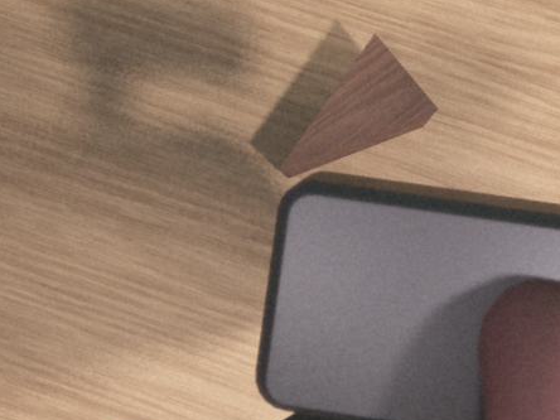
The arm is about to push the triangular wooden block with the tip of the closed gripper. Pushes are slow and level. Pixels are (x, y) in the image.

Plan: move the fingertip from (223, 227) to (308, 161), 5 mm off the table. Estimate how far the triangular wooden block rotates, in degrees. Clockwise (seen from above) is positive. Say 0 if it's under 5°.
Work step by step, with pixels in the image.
In the image, it goes mostly right.
The center of mass is at (362, 113). Projected to the push's height, it's at (360, 120).
The push's line passes through the center of mass.
Pushing right, through the center of mass, slides it with almost no turn.
Answer: 0
